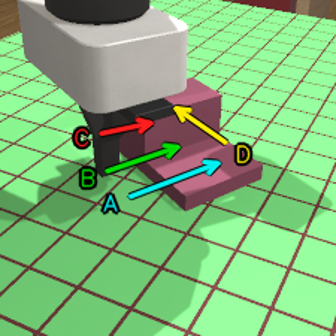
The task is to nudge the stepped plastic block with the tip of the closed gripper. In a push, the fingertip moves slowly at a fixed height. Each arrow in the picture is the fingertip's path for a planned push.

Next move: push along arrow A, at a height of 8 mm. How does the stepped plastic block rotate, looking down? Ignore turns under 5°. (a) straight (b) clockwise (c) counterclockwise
c
